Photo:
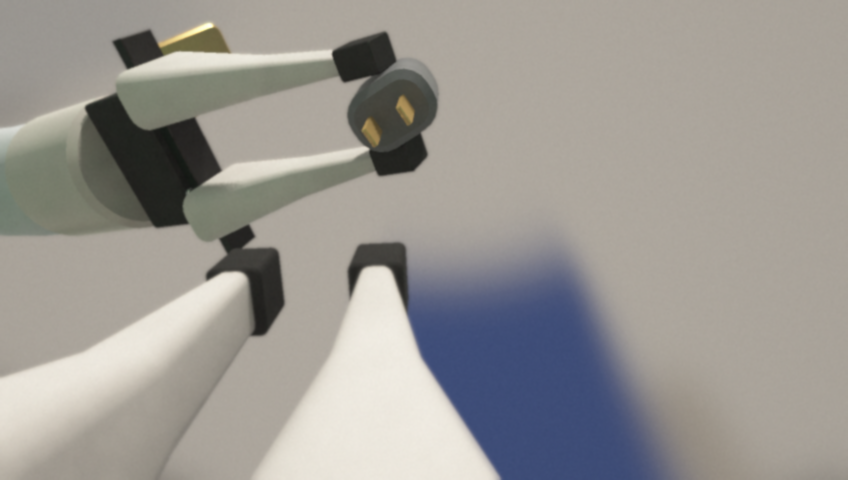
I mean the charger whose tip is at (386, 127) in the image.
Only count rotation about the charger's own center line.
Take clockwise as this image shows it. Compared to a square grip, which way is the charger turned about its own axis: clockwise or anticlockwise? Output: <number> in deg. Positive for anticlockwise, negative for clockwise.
15
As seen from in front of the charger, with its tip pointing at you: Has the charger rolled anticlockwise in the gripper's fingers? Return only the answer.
yes
